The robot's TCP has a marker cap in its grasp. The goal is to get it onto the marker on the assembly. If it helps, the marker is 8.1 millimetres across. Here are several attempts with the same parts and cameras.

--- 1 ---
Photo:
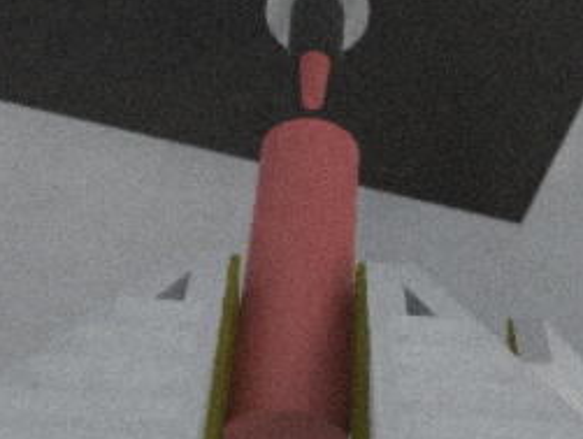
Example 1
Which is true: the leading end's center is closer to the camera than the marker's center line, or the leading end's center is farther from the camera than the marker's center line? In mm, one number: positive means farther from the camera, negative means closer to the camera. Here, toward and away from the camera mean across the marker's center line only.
0
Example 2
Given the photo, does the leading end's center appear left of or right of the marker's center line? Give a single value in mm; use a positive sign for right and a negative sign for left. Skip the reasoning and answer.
0
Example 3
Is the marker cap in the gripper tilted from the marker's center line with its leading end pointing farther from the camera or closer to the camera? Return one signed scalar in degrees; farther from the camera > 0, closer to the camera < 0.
-11.0
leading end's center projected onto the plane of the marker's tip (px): [313, 101]
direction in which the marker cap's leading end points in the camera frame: [0.07, -0.63, 0.78]

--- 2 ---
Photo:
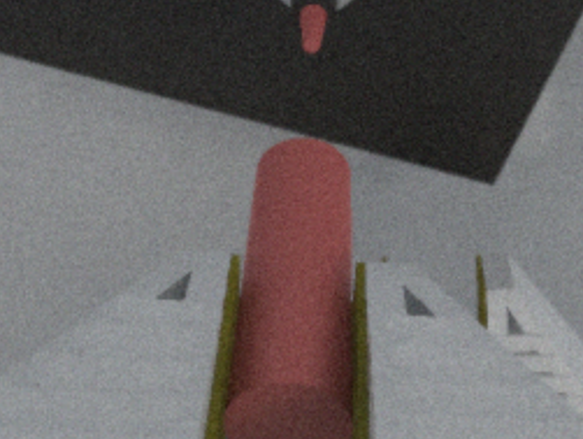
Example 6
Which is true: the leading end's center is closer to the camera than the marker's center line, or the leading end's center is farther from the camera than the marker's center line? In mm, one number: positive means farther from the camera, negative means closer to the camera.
0
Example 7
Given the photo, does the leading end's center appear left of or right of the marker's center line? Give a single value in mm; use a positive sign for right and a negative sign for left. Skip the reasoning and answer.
0
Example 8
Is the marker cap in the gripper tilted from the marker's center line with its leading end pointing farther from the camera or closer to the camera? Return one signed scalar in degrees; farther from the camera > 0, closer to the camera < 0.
0.0
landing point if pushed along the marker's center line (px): [311, 45]
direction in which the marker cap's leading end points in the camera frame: [0.04, -0.47, 0.88]

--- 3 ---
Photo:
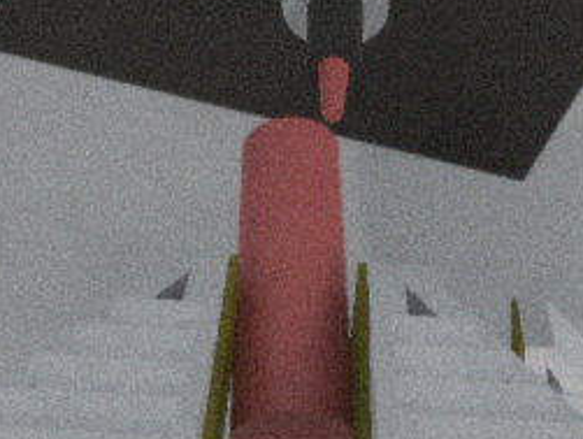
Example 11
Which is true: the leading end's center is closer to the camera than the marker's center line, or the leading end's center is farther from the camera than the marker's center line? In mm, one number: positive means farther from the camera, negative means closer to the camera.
-1
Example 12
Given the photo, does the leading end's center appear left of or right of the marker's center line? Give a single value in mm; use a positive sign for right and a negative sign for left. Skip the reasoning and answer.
-5
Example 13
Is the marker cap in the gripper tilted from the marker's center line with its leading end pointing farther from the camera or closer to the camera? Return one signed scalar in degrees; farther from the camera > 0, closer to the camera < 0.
-4.4
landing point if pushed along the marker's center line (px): [293, 108]
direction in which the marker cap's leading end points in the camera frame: [-0.02, -0.63, 0.77]

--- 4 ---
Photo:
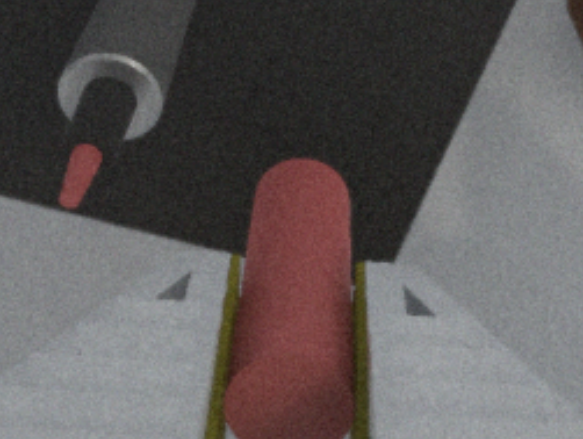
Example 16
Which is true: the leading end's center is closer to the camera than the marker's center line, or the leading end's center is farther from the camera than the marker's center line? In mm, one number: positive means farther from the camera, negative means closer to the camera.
-9
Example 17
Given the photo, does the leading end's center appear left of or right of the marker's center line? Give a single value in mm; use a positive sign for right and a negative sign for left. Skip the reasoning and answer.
27
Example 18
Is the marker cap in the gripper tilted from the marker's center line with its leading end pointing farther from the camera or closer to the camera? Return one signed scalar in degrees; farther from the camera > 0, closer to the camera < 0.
8.8
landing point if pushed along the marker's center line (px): [302, 193]
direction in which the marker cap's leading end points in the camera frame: [0.03, -0.31, 0.95]

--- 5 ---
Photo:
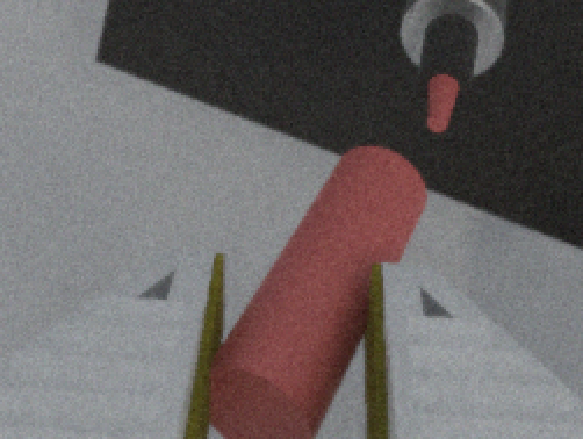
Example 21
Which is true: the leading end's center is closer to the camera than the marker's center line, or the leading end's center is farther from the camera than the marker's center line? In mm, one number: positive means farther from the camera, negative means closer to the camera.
1
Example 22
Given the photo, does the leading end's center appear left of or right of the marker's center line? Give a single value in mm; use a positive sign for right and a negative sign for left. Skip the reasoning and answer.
-5
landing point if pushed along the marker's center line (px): [395, 121]
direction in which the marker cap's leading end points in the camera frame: [0.40, -0.43, 0.81]

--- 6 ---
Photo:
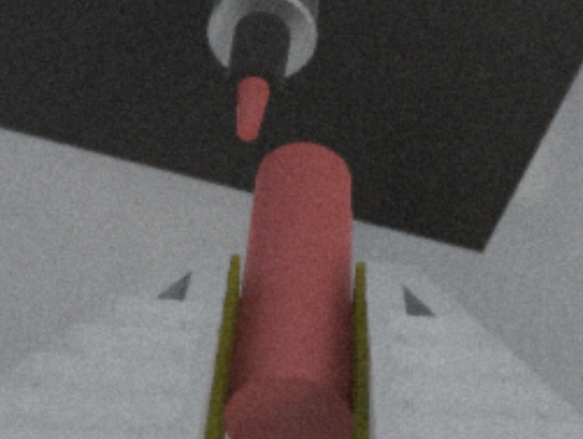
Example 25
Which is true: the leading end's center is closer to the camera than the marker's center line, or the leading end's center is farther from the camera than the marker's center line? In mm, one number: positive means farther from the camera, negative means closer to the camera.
5
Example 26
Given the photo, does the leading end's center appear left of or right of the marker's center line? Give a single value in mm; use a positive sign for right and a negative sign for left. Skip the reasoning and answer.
7
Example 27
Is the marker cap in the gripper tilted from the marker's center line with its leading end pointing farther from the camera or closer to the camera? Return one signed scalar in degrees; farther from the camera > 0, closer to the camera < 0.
2.0
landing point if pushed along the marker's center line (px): [304, 171]
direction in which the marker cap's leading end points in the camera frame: [0.04, -0.43, 0.90]

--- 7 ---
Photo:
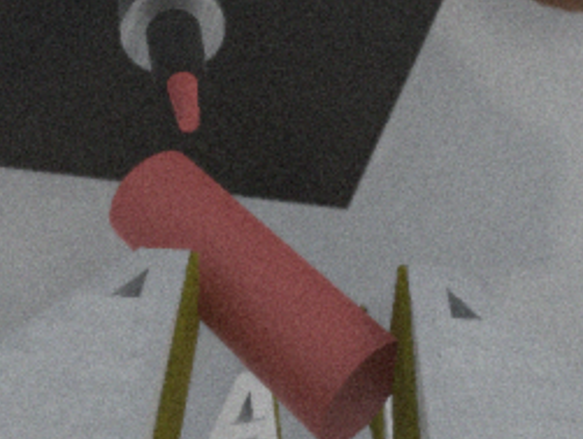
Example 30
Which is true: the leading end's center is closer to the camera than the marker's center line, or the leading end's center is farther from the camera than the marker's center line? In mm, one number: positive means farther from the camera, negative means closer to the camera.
-1
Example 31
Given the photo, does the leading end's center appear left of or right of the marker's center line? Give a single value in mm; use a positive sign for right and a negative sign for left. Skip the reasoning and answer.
-5
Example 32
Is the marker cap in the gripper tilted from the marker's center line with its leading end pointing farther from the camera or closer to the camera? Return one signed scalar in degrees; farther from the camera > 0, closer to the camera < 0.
-4.6
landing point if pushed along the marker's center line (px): [143, 125]
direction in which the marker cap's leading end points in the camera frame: [-0.68, -0.41, 0.61]

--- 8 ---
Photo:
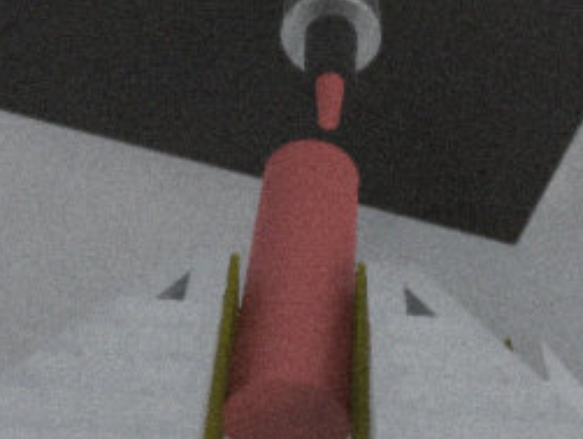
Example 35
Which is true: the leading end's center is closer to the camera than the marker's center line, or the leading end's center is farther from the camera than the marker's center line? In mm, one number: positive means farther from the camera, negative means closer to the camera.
0
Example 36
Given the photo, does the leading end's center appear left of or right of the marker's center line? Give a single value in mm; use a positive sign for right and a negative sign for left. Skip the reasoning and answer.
-2
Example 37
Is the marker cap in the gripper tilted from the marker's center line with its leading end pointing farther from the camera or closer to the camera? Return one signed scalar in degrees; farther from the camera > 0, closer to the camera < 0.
0.0
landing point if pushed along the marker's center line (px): [314, 118]
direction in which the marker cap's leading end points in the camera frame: [0.07, -0.45, 0.89]
